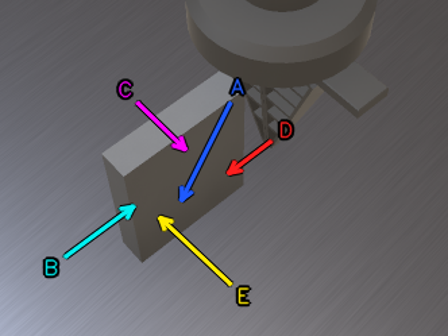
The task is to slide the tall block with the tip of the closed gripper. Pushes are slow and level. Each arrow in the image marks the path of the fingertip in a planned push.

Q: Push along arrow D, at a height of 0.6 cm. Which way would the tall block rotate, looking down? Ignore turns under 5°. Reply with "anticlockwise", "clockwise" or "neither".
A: neither
